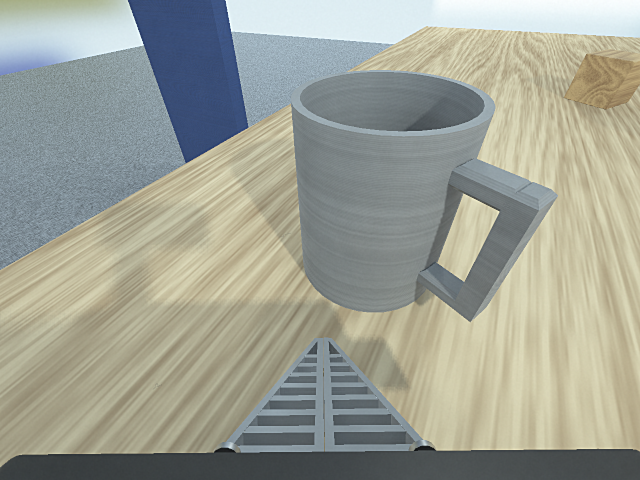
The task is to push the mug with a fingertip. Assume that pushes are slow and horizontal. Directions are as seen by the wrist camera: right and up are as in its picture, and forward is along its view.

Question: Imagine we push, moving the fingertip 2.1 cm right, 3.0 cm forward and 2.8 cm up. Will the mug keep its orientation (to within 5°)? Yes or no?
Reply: Yes

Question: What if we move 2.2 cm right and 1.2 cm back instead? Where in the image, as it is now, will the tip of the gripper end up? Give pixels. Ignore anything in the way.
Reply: (382, 359)

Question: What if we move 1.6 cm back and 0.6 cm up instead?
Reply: (323, 348)

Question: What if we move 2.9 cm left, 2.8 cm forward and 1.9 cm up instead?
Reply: (265, 289)

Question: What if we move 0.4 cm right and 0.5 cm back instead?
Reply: (333, 351)

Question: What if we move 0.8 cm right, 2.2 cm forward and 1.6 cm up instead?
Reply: (338, 298)

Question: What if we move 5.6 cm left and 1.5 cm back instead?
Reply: (168, 362)
